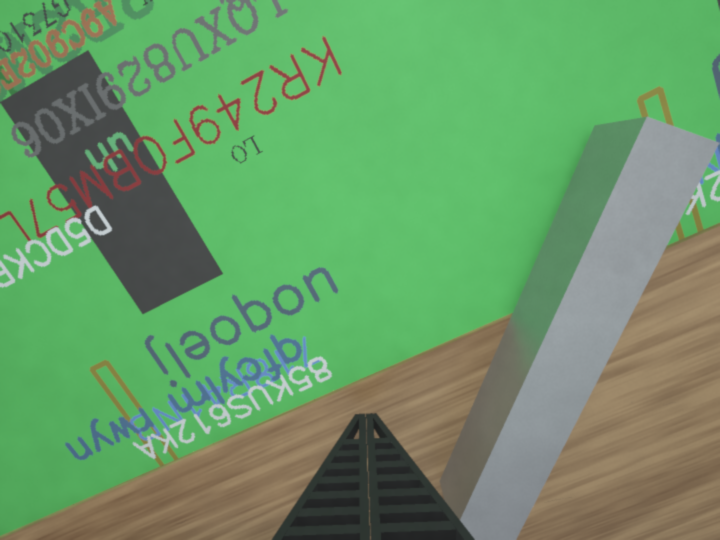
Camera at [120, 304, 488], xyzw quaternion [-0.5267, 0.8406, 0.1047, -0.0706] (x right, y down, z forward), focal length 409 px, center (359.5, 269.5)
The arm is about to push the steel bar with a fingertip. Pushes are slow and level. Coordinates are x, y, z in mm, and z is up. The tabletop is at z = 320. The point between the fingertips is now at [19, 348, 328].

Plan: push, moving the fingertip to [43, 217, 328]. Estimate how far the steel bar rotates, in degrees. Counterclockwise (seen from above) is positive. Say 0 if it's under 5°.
-16

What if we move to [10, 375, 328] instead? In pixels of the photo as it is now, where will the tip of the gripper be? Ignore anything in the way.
[322, 455]

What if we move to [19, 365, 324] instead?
[332, 426]
